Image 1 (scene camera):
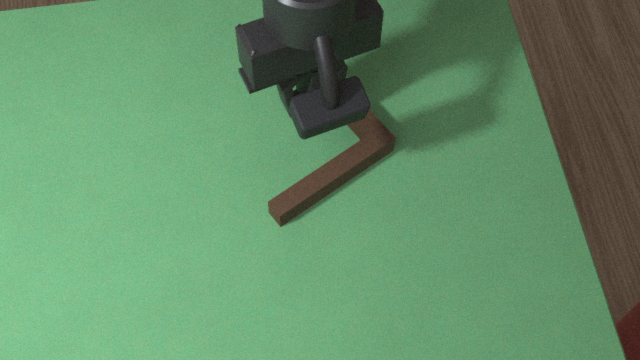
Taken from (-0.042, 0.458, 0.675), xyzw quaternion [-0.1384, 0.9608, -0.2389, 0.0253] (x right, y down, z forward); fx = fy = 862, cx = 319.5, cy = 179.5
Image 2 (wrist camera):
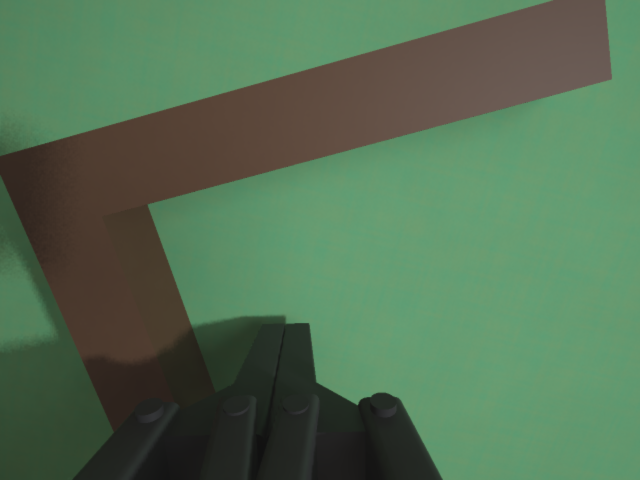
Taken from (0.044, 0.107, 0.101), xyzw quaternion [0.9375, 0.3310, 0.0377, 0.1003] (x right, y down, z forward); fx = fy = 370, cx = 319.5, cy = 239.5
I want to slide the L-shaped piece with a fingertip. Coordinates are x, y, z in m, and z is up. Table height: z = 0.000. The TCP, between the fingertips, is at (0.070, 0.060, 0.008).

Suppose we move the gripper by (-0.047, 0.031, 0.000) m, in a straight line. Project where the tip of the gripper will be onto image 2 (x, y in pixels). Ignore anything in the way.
(211, 159)

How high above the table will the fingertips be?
0.008 m

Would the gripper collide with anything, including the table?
Yes
